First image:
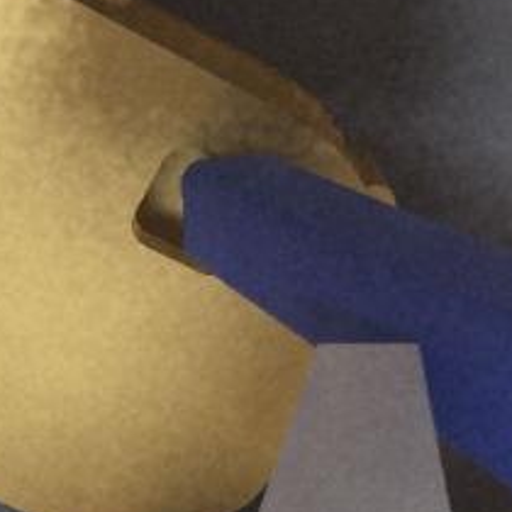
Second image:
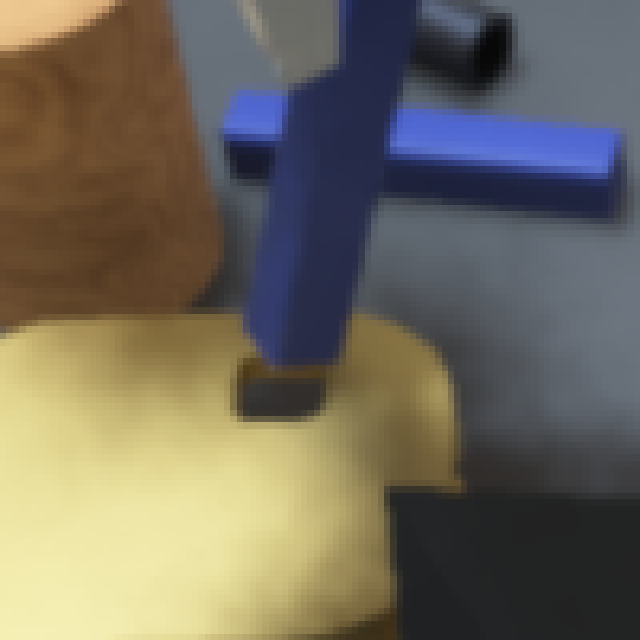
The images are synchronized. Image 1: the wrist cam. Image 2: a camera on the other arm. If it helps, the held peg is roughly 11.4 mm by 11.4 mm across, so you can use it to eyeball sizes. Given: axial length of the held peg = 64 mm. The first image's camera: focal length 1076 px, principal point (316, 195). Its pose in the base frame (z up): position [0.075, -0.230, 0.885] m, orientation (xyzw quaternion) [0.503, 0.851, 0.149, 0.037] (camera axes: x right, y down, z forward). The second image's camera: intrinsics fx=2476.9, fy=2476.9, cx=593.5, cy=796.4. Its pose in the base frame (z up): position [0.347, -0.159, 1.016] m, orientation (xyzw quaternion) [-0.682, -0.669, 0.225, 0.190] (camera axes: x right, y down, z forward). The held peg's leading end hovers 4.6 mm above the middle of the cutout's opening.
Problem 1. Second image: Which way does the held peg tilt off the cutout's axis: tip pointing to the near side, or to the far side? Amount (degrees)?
10° to the near side

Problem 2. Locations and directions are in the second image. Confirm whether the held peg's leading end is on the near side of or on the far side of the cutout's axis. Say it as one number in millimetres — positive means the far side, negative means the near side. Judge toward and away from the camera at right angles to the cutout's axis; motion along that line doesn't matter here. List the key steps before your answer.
The second image: tip at (291, 344), cutout at (280, 387)
The first image: tip at (231, 206), cutout at (199, 212)
Let g be the gap along the axis, d the offset away from the second image's camera, and s the offset to the right in the second image
s ≈ 2.8 mm
In the second image it looks 5.4 mm out along the axis: 0.7 g + 0.71 d = 5.4
In the first image it looks -0.8 mm out along the axis: 0.31 g - 0.93 d + 0.2 s = -0.8
Solving: g = 4.7 mm, d = 3.0 mm
Final answer: +3.0

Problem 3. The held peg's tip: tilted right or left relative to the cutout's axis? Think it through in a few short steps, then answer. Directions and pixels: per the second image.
Tip at (291, 344)
30 mm back along its center line: (332, 148)
If it were straight, that would be at (255, 175)
The difference has a component of 82.3 px right
At about 7.85 px/mm, that's 82.3 / 7.85 = 10.5 mm
Its tail end leans asin(10.5 / 30) = 20° that way, so its tip points left
Final answer: left

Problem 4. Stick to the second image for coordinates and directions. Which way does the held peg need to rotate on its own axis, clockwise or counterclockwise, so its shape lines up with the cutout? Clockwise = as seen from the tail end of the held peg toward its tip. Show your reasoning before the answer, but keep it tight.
Across its tip, its midline runs from (254, 347) to (328, 340)
Matched to the cutout, that would run from (250, 335) to (332, 352)
So it's rolled about 30° counterclockwise
Final answer: clockwise

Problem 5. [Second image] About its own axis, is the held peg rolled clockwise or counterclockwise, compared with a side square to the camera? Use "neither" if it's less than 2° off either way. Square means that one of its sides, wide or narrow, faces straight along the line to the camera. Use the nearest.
counterclockwise

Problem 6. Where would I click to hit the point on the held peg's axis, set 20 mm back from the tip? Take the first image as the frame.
(315, 253)

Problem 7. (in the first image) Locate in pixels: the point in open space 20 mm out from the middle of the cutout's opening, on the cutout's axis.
(195, 277)

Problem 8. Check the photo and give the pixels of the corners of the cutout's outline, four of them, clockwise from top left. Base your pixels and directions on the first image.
(174, 138), (276, 190), (222, 284), (122, 235)

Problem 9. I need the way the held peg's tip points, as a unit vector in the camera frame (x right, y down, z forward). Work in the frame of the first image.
[-0.46, -0.21, 0.86]

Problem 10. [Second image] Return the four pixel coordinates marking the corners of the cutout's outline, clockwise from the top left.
(237, 355), (328, 351), (323, 420), (230, 423)

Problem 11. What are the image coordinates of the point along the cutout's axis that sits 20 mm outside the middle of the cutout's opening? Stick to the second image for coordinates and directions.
(255, 280)

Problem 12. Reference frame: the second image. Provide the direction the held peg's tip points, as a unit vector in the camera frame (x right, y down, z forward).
[-0.25, 0.72, 0.64]

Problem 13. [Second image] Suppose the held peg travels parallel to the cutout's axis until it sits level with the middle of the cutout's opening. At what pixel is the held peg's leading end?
(296, 367)

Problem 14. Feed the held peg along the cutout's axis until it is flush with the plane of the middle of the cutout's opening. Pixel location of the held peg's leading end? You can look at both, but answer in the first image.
(230, 194)

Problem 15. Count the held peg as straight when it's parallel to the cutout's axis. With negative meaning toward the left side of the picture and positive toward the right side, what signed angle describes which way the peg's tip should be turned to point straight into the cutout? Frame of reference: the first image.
+22°

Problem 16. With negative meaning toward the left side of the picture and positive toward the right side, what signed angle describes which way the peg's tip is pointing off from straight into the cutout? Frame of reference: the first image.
-22°

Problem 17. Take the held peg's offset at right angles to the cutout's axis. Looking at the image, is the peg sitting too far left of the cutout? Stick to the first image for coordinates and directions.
No
